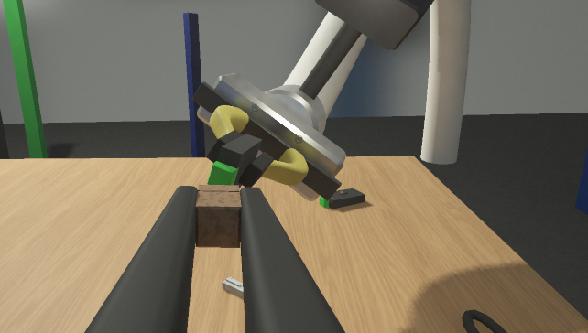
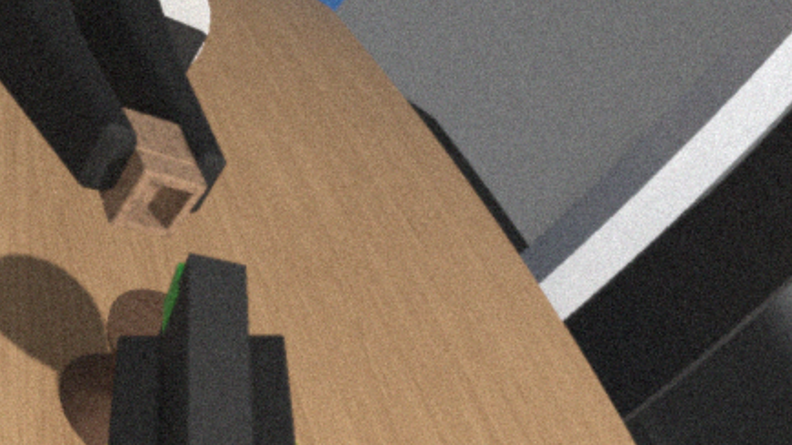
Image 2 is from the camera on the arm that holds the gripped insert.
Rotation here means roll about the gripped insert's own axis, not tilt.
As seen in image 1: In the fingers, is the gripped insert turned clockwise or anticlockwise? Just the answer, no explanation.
anticlockwise
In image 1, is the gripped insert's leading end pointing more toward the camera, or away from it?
toward
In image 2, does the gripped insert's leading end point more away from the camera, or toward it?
away
